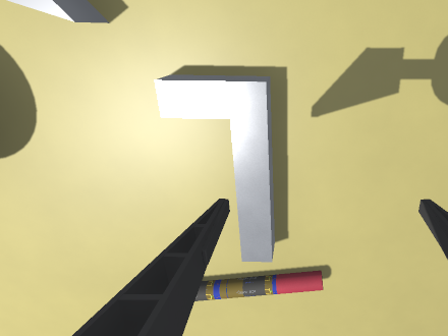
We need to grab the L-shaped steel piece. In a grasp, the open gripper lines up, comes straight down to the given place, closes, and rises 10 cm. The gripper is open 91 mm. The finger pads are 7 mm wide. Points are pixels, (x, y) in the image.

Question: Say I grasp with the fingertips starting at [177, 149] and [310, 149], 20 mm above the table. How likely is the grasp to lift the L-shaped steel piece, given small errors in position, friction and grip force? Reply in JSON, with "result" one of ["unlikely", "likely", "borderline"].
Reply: {"result": "borderline"}
